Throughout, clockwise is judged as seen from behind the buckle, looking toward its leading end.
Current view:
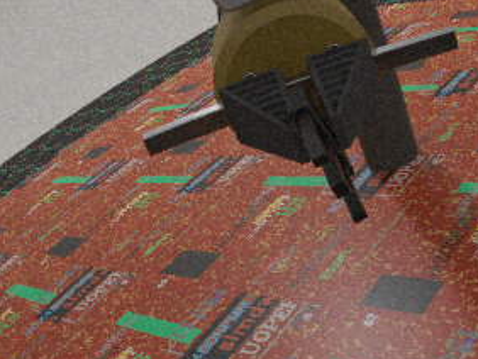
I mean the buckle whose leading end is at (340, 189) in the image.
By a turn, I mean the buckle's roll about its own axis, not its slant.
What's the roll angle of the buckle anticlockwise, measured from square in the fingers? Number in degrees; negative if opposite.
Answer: -14
